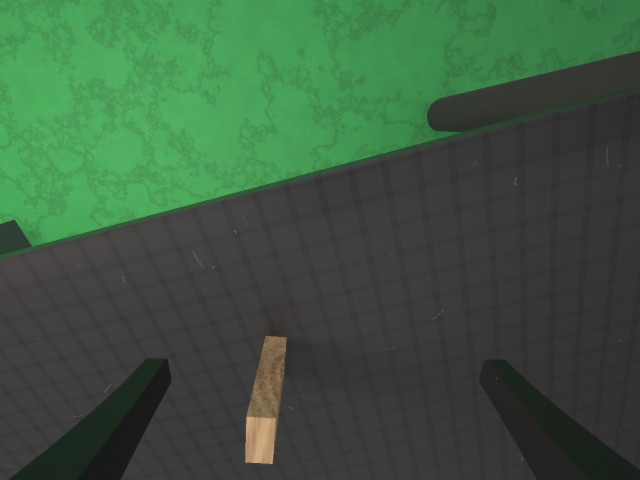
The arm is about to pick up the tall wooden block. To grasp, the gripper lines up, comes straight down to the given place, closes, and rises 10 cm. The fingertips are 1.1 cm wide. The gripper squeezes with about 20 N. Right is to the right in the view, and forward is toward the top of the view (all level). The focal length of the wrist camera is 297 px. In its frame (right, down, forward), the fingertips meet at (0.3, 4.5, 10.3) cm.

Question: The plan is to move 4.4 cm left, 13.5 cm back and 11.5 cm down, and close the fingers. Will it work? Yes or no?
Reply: Yes
